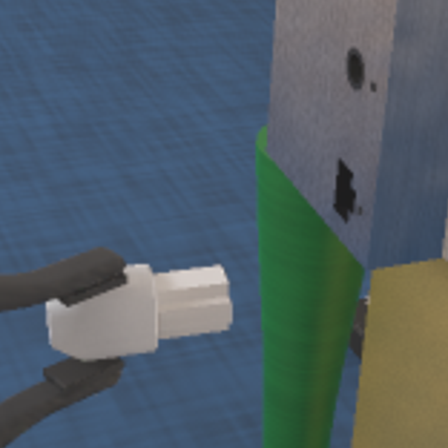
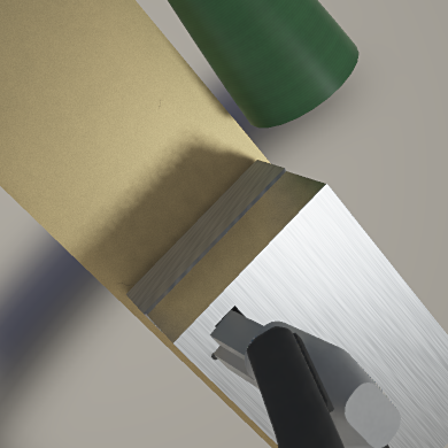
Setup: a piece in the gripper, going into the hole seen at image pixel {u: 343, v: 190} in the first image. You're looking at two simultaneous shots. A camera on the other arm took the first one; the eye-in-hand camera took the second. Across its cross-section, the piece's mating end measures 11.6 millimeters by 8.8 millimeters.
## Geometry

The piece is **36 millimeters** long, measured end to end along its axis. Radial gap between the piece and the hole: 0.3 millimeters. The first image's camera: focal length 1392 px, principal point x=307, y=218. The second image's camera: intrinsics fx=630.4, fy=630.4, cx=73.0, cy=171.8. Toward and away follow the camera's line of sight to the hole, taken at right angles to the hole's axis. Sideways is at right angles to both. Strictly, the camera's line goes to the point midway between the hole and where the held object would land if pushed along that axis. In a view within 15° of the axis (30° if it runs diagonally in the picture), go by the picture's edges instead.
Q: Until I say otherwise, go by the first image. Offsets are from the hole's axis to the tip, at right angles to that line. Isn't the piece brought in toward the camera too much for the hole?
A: No
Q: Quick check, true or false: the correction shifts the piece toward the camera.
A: True
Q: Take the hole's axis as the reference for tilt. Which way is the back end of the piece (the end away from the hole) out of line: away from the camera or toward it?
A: Away from the camera
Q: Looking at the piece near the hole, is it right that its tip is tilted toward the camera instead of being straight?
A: Yes
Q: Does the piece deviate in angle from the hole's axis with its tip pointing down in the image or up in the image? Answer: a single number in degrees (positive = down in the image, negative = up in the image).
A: 2
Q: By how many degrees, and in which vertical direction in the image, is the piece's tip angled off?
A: 2° down
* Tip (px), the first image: x=225, y=297
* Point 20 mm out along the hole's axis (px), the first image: x=253, y=203
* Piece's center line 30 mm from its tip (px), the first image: x=79, y=317
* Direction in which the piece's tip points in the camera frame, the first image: [0.96, -0.12, 0.25]
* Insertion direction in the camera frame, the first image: [0.91, -0.14, 0.38]
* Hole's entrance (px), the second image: x=239, y=330
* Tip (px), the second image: x=237, y=339
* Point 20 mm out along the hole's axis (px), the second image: x=284, y=369
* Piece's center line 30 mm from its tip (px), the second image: x=344, y=399
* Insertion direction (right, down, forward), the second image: [-0.25, -0.18, 0.95]
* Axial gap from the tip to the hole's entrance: 26.4 mm
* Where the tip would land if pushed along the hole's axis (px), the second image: x=182, y=292
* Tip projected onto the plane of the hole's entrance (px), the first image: x=341, y=278
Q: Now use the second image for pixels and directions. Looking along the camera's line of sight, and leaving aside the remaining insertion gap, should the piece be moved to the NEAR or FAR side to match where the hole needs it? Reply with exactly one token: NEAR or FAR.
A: FAR
